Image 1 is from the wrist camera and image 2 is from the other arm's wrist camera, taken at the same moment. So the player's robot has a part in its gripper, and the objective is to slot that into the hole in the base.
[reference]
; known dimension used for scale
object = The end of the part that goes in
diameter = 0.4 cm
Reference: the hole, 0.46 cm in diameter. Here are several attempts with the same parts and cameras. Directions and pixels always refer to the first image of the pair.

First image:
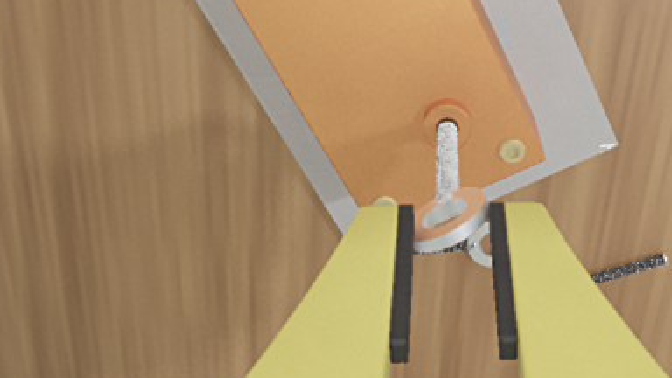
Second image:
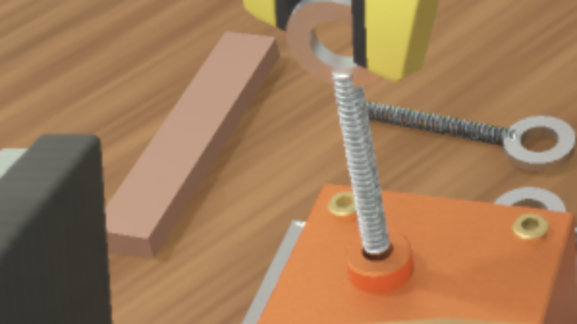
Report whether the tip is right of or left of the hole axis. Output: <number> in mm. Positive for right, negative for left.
0.0

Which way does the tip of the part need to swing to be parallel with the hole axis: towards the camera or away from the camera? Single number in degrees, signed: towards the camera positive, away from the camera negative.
0.0

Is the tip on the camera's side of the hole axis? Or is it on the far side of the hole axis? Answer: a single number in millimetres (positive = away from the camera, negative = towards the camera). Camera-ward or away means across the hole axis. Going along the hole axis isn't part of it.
0.0

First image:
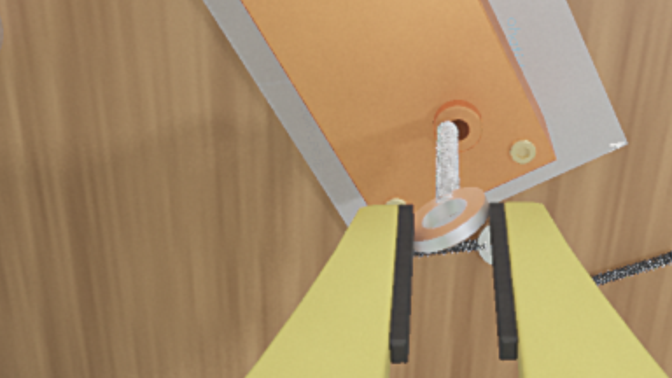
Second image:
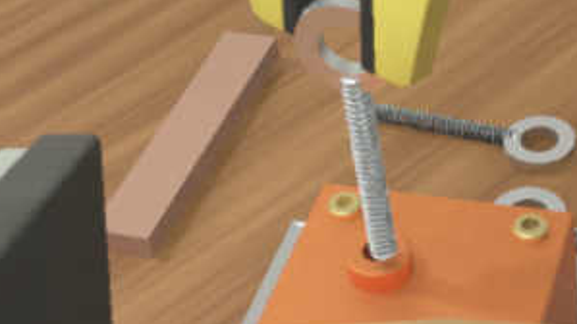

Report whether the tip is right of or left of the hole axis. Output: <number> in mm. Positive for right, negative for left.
-2.1

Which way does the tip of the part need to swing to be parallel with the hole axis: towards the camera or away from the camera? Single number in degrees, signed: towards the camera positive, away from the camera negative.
0.0

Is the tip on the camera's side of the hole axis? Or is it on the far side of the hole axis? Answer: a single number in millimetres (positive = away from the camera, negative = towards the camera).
-0.6
